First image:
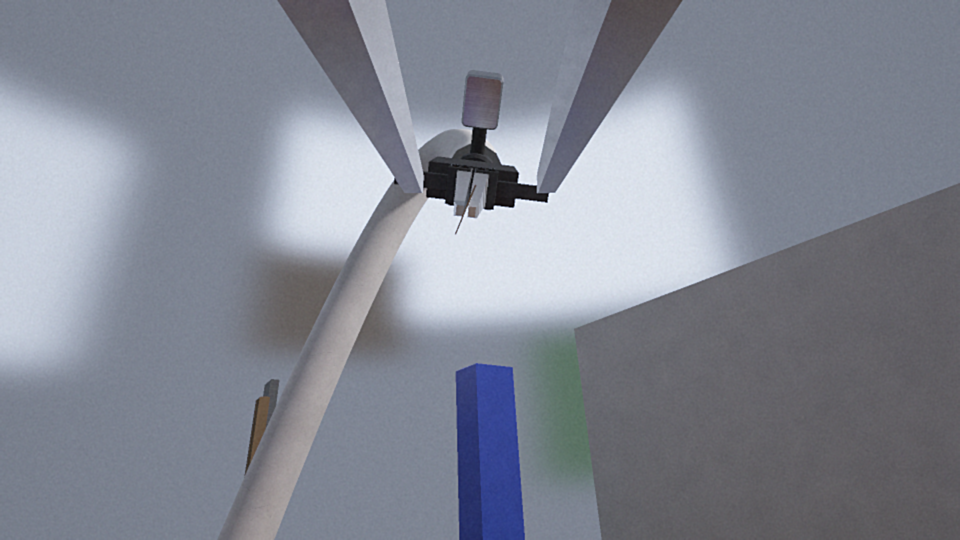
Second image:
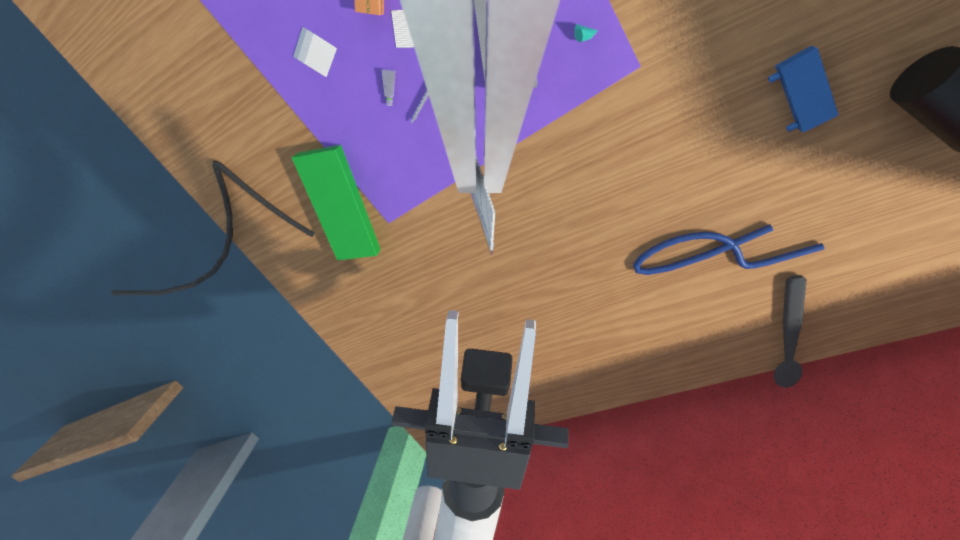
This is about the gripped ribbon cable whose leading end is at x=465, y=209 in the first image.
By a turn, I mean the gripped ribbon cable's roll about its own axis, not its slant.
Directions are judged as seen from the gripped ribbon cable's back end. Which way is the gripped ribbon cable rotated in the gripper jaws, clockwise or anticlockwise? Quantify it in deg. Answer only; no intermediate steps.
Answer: 16° anticlockwise

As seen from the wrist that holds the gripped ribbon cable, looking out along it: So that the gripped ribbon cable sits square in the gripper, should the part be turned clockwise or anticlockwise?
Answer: clockwise
